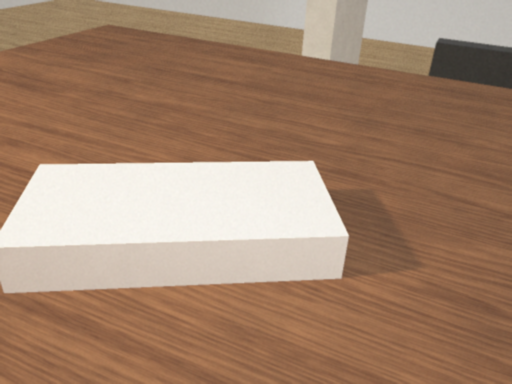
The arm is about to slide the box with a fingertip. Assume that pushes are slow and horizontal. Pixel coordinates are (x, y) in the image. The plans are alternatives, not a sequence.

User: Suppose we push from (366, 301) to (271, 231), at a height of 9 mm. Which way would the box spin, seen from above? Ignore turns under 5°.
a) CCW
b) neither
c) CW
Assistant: a

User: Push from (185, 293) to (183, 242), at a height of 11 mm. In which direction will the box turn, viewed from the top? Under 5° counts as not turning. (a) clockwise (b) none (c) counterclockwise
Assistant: b

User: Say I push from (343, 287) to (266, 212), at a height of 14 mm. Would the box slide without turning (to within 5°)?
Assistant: No

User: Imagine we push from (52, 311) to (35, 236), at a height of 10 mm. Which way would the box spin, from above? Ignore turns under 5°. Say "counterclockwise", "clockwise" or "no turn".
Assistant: clockwise

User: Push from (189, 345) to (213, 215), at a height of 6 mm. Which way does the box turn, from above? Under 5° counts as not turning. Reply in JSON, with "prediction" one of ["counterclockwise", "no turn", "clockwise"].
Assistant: {"prediction": "counterclockwise"}

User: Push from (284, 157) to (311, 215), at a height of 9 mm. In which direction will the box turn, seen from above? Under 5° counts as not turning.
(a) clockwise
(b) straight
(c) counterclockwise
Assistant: a

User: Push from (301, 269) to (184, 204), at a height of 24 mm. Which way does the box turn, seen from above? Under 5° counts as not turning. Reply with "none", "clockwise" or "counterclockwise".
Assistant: counterclockwise

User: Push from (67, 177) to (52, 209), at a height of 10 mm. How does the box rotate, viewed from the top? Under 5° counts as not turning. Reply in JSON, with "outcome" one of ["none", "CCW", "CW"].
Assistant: {"outcome": "CCW"}
